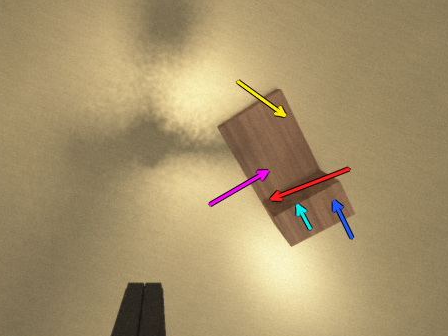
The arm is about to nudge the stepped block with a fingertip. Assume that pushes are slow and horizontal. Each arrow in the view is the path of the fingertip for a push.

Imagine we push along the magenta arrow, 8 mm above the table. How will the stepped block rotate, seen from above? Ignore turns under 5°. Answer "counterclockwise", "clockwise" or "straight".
clockwise
